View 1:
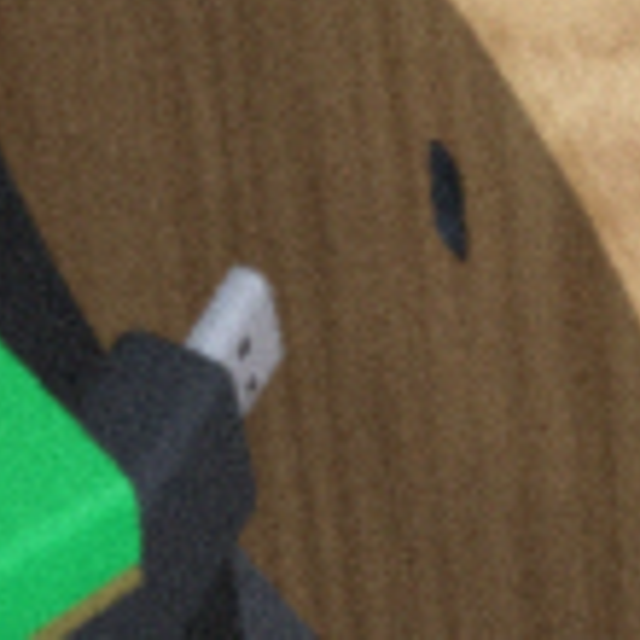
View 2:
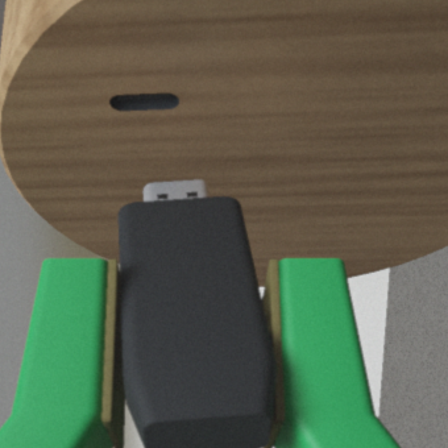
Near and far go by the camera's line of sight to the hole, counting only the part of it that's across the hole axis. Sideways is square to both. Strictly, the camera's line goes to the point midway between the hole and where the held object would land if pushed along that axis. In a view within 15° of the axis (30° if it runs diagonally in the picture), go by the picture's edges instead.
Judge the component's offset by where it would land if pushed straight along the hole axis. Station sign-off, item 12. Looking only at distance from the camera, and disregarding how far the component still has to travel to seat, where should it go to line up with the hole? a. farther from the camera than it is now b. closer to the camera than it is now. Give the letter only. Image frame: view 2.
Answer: b

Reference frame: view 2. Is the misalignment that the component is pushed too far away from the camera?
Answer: Yes

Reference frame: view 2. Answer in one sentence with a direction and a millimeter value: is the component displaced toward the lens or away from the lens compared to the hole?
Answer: It is displaced 3.3 mm away from the lens.

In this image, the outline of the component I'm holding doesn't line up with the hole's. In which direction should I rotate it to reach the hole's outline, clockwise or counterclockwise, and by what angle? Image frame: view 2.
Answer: Counterclockwise, 3°.

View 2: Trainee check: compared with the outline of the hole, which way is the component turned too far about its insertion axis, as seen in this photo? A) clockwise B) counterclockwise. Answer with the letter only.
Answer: A

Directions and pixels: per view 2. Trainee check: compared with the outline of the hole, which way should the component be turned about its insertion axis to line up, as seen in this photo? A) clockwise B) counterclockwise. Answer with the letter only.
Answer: B

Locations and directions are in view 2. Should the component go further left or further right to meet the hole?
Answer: left

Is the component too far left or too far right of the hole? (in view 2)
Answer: right

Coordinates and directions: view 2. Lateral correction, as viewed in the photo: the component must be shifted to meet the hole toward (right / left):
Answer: Left

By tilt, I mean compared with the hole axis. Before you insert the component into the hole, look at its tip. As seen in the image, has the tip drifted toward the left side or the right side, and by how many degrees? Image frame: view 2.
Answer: The left side, 4 degrees

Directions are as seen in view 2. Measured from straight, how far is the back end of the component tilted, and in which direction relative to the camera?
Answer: 23°, toward the camera
